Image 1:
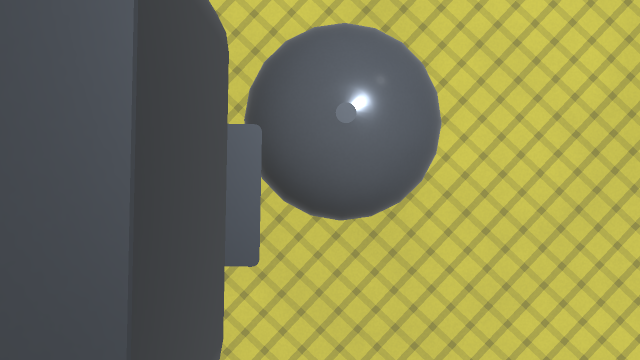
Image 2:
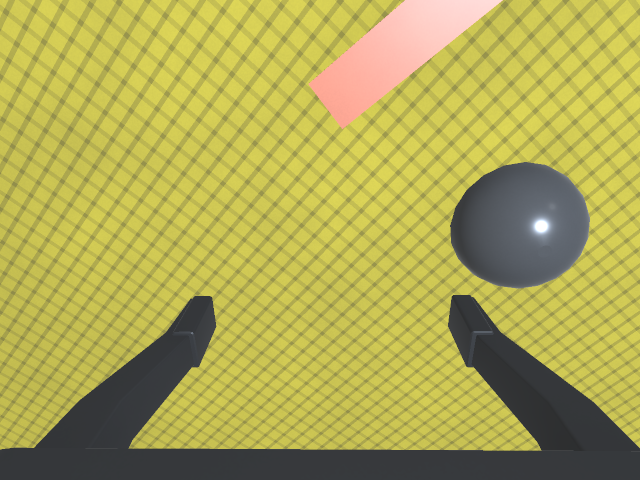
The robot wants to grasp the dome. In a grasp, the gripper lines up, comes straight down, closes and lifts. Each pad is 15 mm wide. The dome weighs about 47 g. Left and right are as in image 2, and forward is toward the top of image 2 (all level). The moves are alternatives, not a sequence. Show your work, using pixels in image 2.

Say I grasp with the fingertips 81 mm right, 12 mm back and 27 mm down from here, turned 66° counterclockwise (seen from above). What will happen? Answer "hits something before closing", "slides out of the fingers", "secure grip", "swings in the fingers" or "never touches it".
Open fingertips: [434, 376] and [546, 216]
Their height above the table: 20 mm
Way in: a finger hits the dome at [557, 222].
Answer: hits something before closing

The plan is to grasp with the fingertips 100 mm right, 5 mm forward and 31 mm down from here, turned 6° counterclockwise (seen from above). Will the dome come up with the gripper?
Open fingertips: [420, 280] and [632, 260]
Their height above the table: 16 mm
Way in: clear.
The fingers overlap it by 16 mm from their tips.
They meet a corner or a slope.
That's too steep for friction to hold.
Answer: No.
